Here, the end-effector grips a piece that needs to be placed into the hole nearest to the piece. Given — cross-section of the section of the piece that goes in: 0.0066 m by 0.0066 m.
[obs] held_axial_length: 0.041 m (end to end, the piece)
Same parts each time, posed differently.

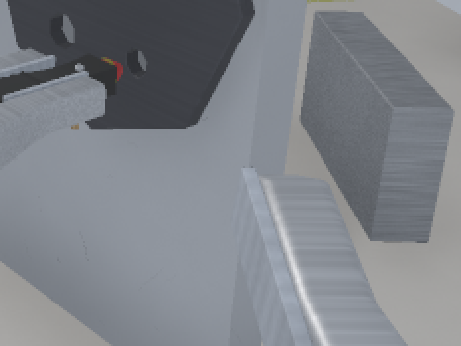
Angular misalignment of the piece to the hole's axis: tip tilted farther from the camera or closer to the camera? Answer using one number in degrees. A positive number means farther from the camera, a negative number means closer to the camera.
0

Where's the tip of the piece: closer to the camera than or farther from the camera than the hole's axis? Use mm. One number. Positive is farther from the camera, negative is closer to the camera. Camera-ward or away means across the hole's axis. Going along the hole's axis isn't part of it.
0.0

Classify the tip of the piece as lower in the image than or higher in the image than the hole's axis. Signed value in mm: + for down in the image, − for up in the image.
0.0

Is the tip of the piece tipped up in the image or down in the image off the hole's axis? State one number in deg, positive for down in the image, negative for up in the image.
0
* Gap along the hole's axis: 6.1 mm

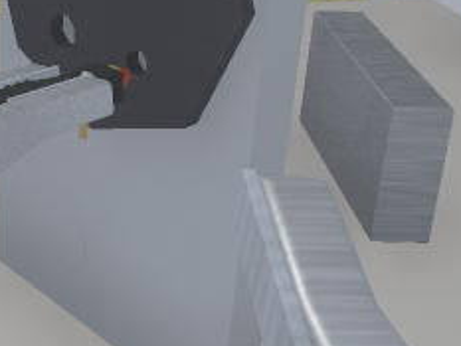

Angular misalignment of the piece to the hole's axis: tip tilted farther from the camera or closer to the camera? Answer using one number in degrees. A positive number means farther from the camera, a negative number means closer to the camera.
0

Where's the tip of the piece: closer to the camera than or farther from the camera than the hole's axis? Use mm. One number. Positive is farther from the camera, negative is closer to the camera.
-4.3

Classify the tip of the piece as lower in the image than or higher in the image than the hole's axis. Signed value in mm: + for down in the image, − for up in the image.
+2.2

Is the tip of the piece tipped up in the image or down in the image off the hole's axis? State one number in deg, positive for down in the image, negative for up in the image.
0
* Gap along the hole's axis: 8.2 mm

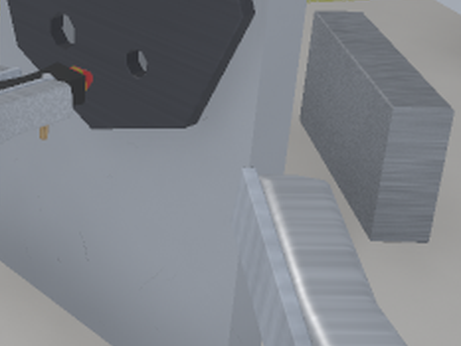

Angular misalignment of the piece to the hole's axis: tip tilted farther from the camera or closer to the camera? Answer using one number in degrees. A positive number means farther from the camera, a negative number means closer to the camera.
0

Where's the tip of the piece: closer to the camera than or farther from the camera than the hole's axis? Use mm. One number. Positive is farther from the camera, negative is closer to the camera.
-0.1

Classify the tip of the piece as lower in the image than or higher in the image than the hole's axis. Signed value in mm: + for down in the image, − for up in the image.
-0.2

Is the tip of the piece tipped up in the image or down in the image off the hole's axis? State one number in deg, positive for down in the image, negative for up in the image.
0
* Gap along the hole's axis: 16.3 mm

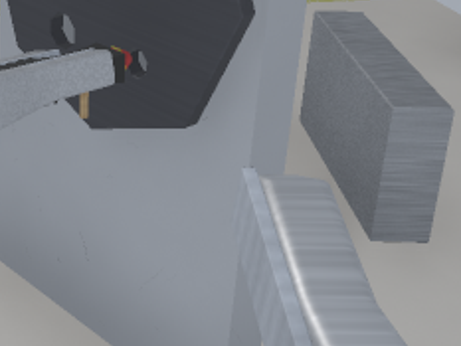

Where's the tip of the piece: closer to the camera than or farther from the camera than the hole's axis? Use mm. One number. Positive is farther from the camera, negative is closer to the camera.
-3.5

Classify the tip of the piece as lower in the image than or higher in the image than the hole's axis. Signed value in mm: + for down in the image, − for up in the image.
-2.0

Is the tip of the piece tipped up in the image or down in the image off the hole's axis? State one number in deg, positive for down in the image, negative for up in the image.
+2
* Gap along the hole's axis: 5.3 mm

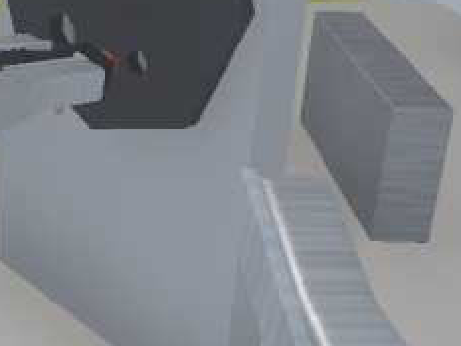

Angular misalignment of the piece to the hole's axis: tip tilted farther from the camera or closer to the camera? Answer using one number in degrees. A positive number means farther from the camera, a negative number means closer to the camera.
+4

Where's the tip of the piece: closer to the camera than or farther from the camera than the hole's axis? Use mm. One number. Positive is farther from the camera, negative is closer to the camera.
-0.5

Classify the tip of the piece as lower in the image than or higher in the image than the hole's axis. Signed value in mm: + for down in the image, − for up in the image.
-1.7

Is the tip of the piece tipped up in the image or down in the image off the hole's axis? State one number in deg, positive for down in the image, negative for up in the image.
+7
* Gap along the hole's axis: 7.4 mm

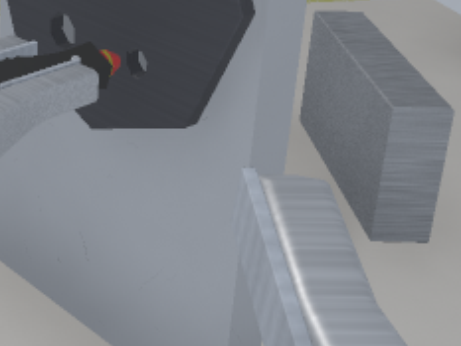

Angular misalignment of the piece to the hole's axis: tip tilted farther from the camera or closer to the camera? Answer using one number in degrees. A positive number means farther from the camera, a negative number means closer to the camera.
-7

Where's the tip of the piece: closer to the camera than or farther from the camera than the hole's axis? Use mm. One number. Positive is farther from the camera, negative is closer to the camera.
+0.8

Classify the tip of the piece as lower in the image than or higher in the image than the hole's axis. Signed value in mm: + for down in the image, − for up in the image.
-2.1

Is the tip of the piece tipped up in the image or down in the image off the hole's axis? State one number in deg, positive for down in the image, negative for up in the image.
+3
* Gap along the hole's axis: 5.0 mm
